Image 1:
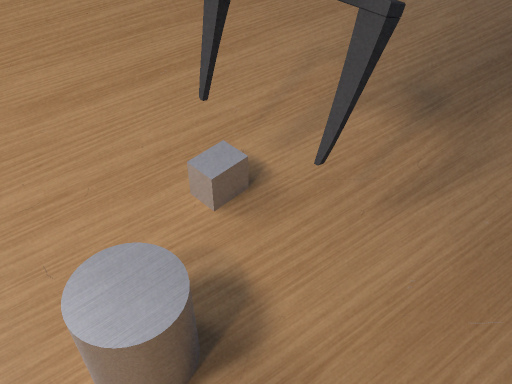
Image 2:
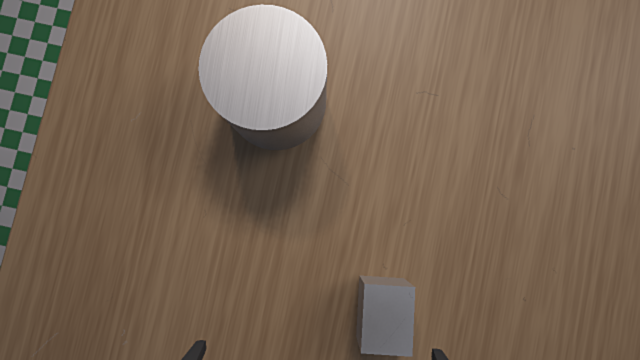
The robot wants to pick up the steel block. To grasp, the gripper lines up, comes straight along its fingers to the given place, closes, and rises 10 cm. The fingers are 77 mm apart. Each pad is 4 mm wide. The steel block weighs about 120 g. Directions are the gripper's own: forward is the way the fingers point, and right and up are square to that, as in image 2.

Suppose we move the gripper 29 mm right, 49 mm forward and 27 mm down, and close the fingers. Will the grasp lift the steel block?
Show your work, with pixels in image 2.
Open fingertips: (298, 329) and (462, 335)
Their height above the table: 5 mm
Way in: clear.
The fingers overlap it by 18 mm from their tips.
Width at the pads: 21 mm
Once gripped, the pads press on it head-on.
Weight: about 120 g
Center of mass: (383, 313)
The pads can hold that.
Answer: Yes.
